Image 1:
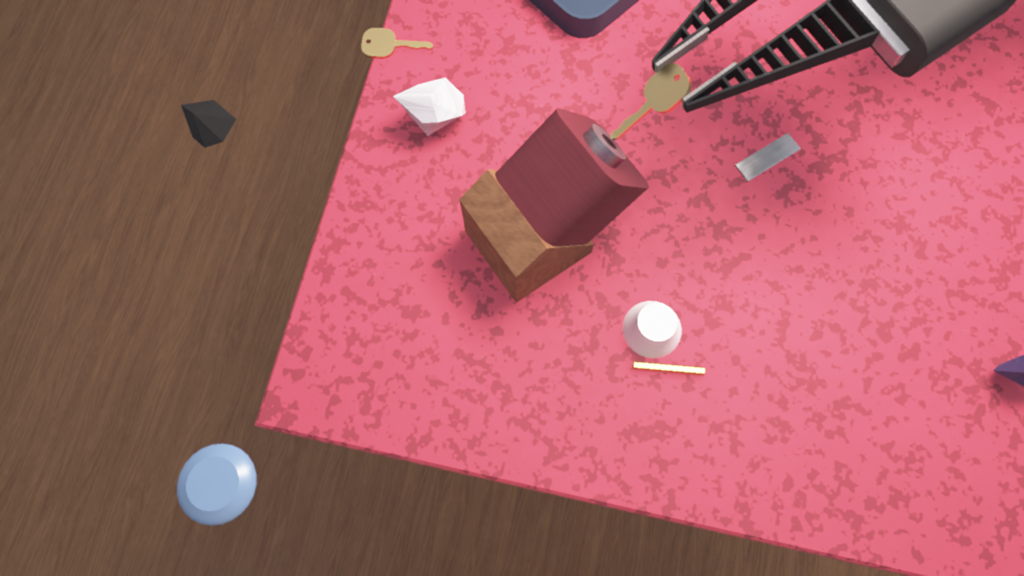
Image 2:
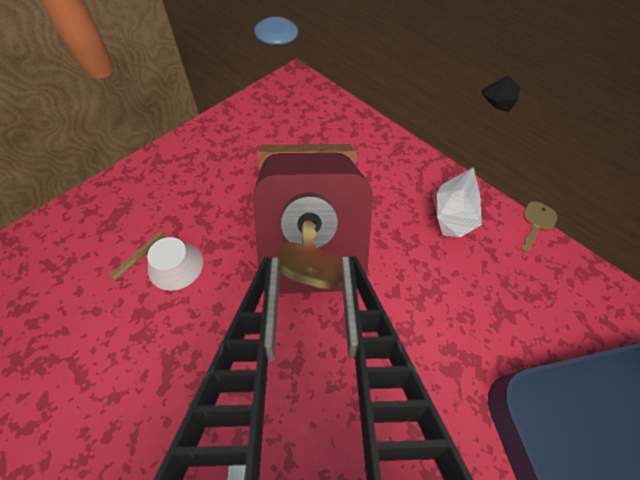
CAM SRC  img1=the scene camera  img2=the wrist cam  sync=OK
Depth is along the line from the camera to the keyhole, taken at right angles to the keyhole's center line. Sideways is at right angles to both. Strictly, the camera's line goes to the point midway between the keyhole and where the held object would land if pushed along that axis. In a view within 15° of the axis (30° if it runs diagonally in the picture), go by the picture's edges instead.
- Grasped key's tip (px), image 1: (611, 138)
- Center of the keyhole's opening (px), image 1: (609, 141)
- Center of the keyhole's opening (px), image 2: (309, 223)
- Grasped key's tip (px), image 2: (309, 222)
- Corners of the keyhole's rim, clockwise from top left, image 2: (302, 221), (316, 221), (316, 226), (302, 226)
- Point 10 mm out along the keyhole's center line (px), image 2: (310, 231)
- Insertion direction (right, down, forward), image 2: [-0.08, -0.42, 0.90]
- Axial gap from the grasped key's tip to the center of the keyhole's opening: 2.6 mm
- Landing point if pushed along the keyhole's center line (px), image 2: (309, 221)
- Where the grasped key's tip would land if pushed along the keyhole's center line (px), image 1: (608, 141)
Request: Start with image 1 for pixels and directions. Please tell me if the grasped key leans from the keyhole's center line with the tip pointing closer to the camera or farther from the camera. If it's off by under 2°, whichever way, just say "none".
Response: none
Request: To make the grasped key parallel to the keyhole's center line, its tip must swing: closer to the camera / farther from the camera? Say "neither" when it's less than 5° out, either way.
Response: neither
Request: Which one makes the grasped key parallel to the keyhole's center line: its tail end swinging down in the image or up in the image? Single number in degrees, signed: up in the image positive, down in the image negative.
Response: 3
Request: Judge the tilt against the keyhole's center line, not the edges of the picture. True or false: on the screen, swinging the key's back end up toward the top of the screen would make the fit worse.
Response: False
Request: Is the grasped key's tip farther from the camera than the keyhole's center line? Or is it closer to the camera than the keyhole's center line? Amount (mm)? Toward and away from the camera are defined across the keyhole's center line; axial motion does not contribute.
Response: 1.5 mm closer
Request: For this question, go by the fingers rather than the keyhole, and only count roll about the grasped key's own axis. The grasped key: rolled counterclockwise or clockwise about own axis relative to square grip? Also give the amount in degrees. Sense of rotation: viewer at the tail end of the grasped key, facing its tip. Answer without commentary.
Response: 19° clockwise
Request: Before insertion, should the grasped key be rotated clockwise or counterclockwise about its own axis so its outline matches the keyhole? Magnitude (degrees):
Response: 19° counterclockwise
